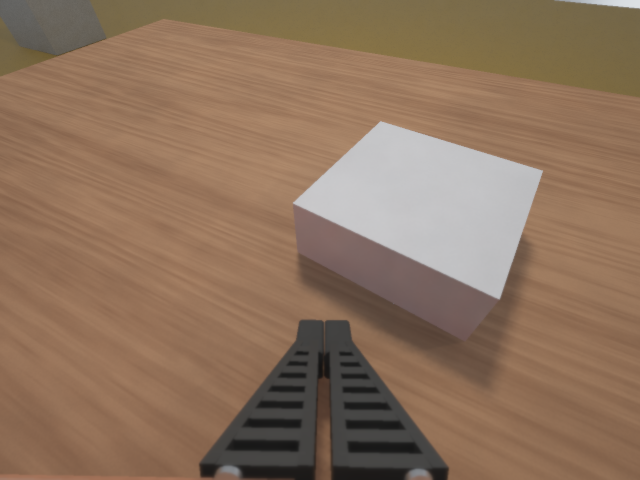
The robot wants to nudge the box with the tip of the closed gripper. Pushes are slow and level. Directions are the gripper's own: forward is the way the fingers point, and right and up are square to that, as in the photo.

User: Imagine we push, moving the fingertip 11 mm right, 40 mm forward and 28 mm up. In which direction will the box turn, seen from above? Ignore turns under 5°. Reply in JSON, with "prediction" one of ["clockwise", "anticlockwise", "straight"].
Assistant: {"prediction": "clockwise"}
